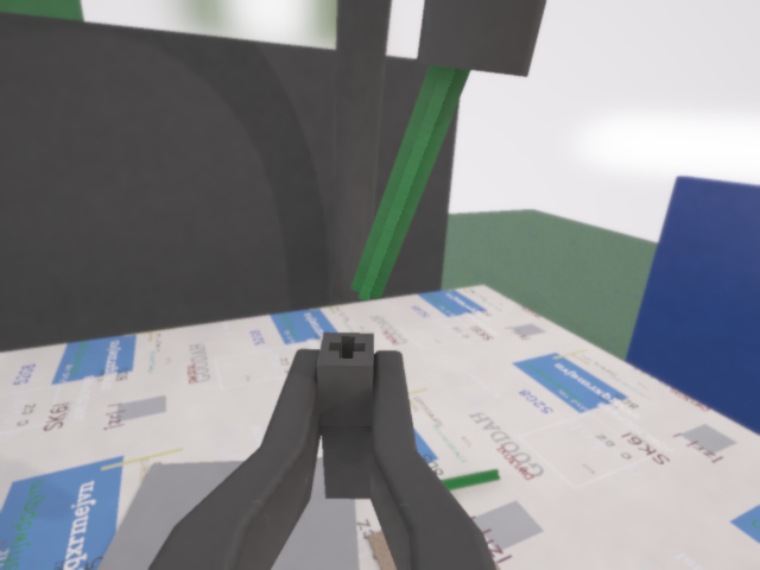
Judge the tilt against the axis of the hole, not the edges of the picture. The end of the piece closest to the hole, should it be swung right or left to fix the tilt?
It should be swung right.
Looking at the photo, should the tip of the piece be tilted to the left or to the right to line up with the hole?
To the right.
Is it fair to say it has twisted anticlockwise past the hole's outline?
No
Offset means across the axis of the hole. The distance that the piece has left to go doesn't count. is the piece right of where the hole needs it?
yes
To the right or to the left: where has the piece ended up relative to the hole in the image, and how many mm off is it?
To the right, 4.7 mm
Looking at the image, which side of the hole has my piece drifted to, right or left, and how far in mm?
Right, 4.7 mm
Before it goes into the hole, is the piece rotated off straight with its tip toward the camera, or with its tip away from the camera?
It's rotated with its tip away from the camera.
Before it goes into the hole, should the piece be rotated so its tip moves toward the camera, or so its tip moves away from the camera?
It should be rotated so its tip moves toward the camera.
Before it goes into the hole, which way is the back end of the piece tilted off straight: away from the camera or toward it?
The back end is tilted 2.7° toward the camera.
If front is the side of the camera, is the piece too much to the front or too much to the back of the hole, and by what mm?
Too much to the back, 9.0 mm.
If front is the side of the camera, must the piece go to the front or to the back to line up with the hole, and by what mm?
To the front, 9.0 mm.
